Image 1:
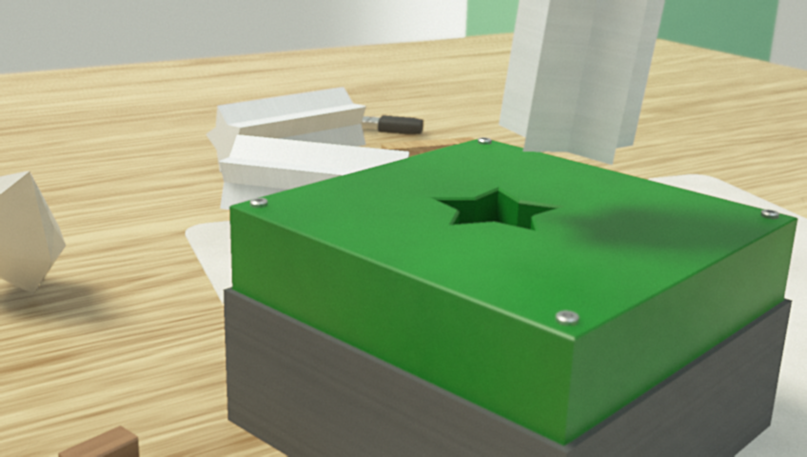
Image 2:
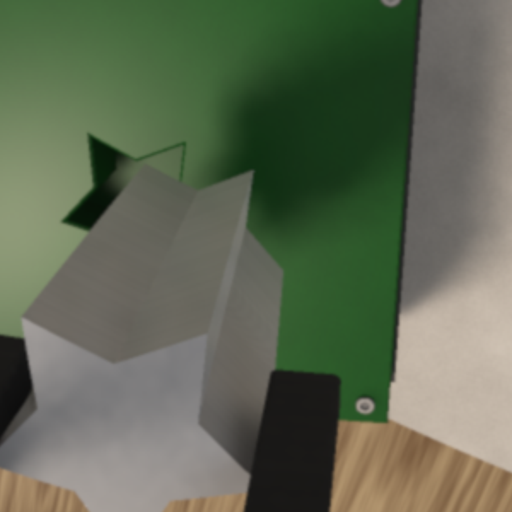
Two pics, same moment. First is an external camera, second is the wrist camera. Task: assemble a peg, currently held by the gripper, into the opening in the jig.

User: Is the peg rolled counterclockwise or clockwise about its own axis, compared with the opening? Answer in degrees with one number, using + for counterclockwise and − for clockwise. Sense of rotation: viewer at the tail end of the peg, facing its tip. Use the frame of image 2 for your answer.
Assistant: 0

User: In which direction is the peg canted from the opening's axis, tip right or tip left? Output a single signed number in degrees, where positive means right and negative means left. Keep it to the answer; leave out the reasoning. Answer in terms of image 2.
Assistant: -5

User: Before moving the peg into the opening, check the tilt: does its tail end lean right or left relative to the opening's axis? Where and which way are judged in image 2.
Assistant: Right

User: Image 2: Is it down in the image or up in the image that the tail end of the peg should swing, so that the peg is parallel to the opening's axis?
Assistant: Down

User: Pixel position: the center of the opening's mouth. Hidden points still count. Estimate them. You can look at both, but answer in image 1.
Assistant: (495, 208)

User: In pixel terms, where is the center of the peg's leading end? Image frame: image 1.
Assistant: (566, 141)

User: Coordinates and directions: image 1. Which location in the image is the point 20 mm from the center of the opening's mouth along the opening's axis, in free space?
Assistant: (500, 134)

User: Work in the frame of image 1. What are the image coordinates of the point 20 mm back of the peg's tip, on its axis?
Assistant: (581, 61)

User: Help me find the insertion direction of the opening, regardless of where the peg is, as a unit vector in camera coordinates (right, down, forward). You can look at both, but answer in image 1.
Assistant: [-0.03, 0.94, 0.34]

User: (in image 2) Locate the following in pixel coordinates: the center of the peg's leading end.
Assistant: (197, 239)

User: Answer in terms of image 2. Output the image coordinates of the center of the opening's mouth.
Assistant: (136, 205)

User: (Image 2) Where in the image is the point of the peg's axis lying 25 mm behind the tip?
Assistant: (179, 283)

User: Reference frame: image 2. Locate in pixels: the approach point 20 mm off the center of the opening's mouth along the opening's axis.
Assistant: (108, 235)

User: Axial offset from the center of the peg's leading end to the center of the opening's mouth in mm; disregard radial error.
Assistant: 22 mm

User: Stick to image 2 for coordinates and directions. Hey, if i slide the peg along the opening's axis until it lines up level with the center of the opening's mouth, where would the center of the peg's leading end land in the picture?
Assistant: (219, 205)

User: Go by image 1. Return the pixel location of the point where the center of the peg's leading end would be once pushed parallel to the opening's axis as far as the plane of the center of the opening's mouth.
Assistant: (558, 225)

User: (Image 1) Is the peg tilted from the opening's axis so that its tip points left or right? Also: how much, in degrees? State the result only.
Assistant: 6 deg left

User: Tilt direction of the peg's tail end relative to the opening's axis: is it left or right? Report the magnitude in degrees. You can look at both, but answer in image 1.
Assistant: 6 deg right
